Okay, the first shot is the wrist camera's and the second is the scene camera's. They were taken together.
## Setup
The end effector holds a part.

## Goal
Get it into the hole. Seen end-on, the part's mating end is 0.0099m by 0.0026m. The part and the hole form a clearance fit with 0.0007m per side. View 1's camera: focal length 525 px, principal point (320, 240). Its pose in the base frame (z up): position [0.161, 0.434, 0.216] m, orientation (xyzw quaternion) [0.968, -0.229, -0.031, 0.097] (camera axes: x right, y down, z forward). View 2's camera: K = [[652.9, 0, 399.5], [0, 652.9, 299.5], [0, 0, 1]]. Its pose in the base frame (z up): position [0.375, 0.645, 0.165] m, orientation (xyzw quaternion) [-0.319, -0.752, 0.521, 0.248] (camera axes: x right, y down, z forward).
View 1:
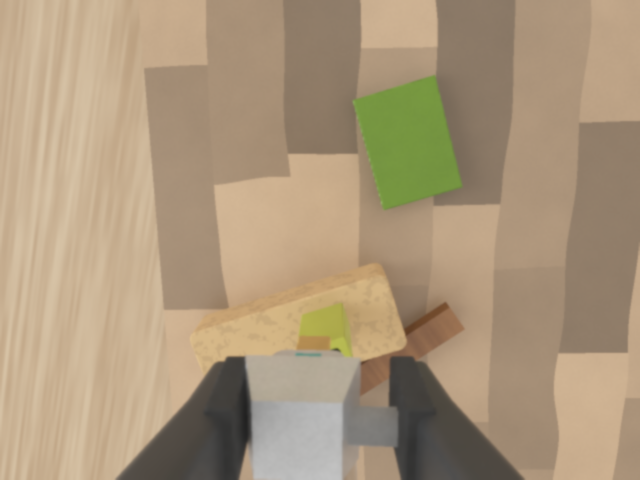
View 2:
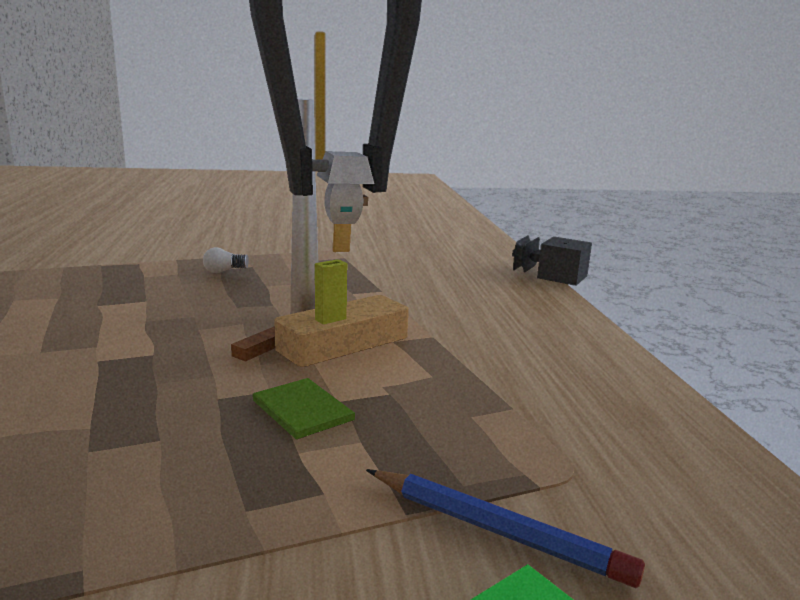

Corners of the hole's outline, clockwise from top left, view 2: (321, 263), (337, 260), (341, 262), (324, 265)

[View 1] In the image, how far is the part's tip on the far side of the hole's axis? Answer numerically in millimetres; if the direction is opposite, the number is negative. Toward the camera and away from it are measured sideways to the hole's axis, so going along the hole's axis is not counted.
-10

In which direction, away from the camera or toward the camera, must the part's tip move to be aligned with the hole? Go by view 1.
Away
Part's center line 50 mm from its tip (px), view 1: (299, 428)
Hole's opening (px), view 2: (331, 263)

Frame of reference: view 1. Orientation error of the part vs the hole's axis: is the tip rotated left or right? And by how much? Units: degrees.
Right, 2°

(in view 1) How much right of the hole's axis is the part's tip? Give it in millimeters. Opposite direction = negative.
-3

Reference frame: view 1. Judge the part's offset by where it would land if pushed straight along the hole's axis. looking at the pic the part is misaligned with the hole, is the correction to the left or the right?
to the right
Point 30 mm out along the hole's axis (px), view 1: (324, 404)
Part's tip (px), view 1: (314, 339)
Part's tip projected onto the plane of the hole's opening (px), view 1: (315, 328)

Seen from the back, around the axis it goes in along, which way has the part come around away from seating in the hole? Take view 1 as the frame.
Clockwise

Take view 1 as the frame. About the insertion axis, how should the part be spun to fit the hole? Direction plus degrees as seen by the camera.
CCW 18°
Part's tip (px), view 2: (341, 251)
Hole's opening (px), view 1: (324, 357)
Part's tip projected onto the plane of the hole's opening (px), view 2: (340, 267)
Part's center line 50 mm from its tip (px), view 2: (345, 162)
